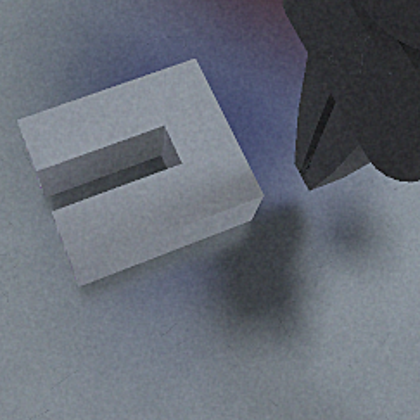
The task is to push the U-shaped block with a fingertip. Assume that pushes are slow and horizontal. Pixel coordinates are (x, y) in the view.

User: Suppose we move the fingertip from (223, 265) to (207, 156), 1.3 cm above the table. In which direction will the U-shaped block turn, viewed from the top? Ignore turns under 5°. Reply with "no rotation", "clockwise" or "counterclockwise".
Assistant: counterclockwise
